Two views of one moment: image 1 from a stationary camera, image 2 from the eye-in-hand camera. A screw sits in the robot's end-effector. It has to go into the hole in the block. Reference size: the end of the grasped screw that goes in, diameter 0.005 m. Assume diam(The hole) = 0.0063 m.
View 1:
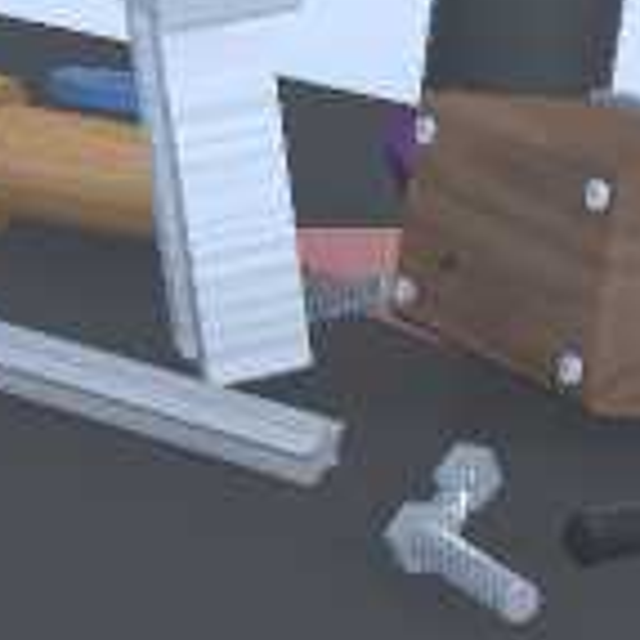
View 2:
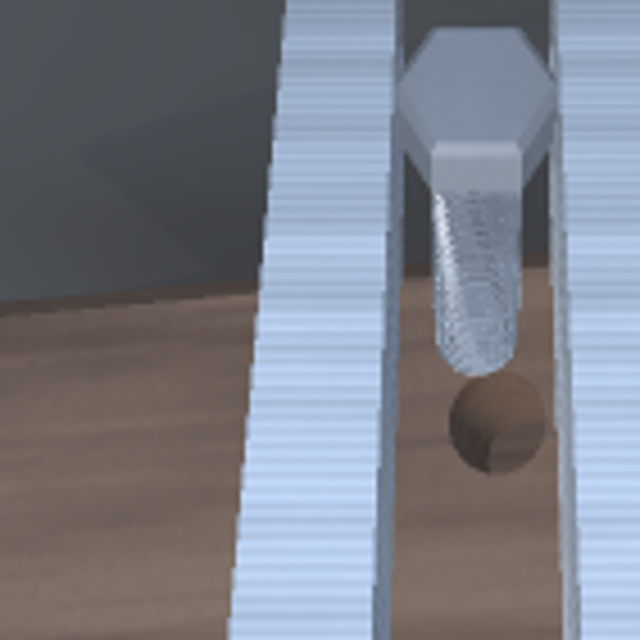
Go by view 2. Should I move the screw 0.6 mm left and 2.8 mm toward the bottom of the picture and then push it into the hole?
No. Swing the screw's tail end 9° left and 16° toward the bottom of the picture, pivoting on its tip. Then make that move, and guide it straight in.
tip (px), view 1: (381, 290)
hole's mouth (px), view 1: (448, 275)
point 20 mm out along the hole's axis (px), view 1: (336, 273)
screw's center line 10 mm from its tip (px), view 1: (319, 304)
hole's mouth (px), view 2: (497, 421)
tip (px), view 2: (476, 338)
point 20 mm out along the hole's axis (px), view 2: (439, 357)
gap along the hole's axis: 11.2 mm
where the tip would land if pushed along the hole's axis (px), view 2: (505, 375)
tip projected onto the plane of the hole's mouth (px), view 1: (443, 291)

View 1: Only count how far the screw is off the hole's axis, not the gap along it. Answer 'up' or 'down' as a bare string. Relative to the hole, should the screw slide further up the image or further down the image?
up
